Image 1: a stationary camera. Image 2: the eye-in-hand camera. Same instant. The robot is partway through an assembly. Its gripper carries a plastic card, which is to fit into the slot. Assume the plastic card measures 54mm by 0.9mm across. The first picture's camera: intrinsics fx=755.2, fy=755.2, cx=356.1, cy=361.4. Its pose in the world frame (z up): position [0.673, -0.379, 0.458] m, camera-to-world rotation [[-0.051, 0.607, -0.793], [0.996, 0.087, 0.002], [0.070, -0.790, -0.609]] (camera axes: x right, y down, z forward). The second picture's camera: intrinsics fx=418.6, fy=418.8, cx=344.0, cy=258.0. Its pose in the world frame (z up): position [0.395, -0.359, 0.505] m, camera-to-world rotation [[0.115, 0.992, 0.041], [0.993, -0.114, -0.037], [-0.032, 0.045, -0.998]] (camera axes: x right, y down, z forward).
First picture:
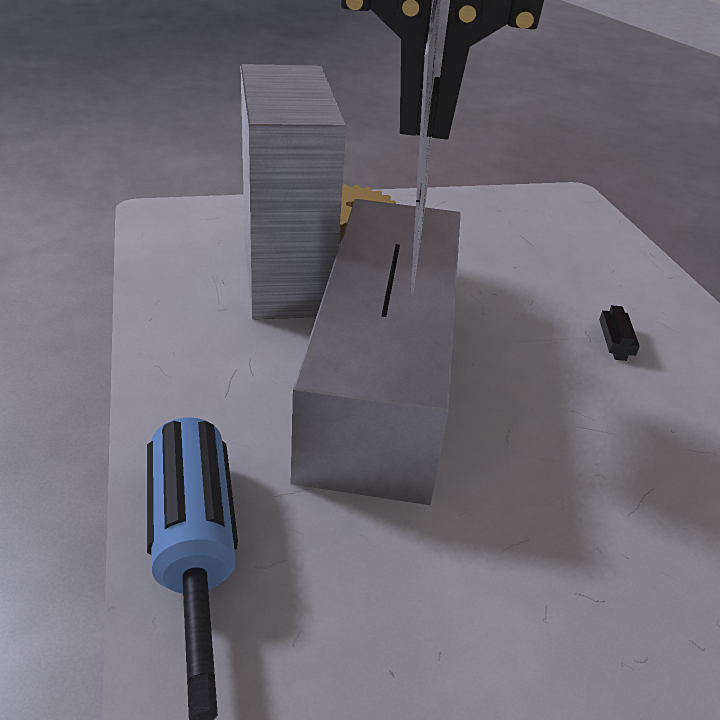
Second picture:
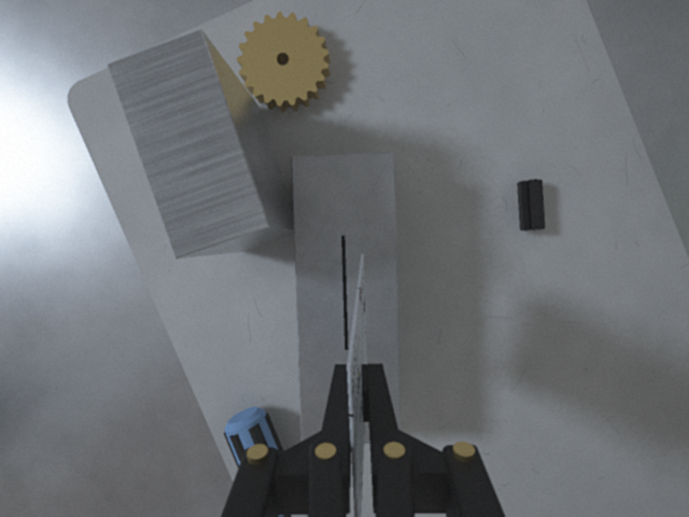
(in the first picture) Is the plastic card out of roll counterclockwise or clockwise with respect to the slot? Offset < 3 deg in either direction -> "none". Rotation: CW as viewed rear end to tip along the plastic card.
none
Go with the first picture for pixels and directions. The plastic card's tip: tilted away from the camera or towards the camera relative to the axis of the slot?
Away
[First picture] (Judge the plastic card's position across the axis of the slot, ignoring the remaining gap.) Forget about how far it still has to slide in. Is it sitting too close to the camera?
Yes
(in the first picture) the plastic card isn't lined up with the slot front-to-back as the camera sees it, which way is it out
forward, toward the camera
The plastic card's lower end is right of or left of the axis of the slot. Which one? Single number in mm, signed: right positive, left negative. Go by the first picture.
9
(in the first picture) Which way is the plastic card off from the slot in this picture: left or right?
right
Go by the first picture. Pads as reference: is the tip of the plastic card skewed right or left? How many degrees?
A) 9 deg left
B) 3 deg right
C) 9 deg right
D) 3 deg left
B
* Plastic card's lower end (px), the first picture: (419, 240)
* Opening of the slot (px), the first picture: (391, 277)
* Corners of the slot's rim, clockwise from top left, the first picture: (395, 244), (400, 245), (386, 316), (381, 315)
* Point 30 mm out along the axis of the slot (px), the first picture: (399, 207)
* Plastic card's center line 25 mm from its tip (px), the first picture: (422, 184)
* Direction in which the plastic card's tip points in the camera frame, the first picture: [0.01, 0.63, 0.78]
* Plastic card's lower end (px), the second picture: (364, 314)
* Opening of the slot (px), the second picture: (344, 293)
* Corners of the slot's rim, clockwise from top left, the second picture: (341, 236), (345, 236), (348, 349), (344, 349)
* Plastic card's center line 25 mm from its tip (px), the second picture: (362, 342)
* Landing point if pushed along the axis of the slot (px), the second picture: (363, 306)
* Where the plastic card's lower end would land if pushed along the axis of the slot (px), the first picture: (412, 290)
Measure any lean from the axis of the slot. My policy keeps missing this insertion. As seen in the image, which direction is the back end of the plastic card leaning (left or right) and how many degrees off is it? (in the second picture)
Left, 2 degrees
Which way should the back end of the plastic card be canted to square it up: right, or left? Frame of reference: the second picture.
It should be canted right.
